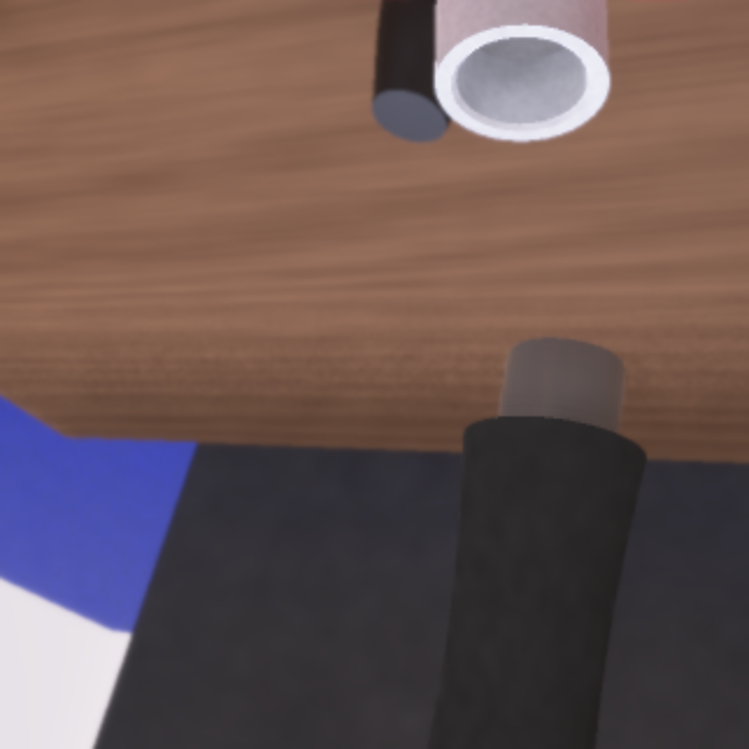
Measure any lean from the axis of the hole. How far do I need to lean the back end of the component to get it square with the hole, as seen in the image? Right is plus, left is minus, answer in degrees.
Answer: 9°

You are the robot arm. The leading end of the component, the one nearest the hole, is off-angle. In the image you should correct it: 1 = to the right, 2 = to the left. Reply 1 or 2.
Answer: 2

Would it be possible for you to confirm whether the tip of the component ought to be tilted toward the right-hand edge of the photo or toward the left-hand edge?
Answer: It ought to be tilted toward the left-hand edge.

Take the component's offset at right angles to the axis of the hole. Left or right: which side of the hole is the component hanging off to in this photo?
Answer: right

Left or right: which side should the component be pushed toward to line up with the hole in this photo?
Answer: left

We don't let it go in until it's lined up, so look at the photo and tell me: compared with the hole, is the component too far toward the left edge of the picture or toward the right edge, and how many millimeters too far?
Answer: Toward the right edge, 3 mm

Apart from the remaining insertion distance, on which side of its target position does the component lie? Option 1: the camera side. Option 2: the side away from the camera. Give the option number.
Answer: 2

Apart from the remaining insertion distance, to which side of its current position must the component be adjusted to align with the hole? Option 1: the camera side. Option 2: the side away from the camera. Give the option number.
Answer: 1

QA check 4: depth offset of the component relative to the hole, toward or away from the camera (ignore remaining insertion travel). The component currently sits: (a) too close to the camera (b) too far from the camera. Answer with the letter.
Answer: b

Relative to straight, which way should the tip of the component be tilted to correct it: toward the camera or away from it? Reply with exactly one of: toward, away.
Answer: away
